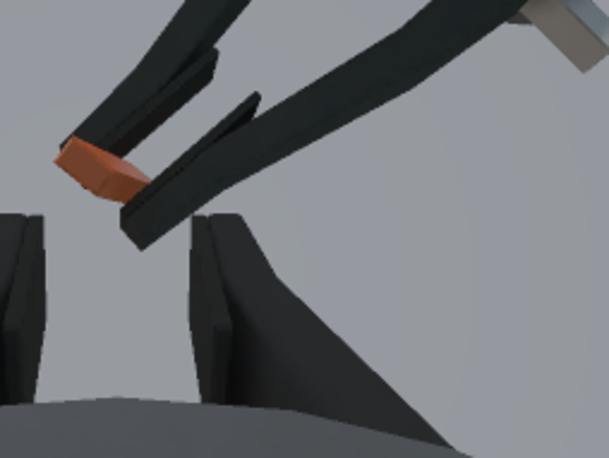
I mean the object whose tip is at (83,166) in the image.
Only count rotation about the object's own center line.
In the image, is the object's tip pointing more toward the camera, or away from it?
Toward

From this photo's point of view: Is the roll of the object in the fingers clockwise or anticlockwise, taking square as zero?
Anticlockwise

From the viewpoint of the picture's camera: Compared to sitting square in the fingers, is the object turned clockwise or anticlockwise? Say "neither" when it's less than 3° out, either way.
Anticlockwise
